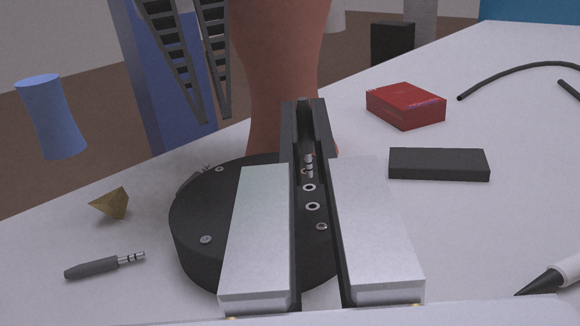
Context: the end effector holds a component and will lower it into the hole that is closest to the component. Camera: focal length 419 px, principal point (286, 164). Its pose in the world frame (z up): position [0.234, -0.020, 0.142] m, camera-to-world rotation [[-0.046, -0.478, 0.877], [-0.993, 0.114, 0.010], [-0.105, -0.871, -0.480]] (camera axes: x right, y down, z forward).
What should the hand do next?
It's lined up and straight, so push it straight in.
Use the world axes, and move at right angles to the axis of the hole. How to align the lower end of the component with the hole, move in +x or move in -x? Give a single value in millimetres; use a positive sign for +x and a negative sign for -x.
0.0
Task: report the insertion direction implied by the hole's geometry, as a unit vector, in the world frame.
[0.00, 0.00, -1.00]
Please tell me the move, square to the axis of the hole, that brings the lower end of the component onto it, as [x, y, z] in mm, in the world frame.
[0.0, -0.1, 0.0]
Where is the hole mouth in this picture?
(312, 206)
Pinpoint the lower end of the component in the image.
(309, 177)
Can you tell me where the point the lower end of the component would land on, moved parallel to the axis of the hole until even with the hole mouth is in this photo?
(312, 206)
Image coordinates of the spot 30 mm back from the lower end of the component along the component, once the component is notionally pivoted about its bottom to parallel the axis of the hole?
(304, 118)
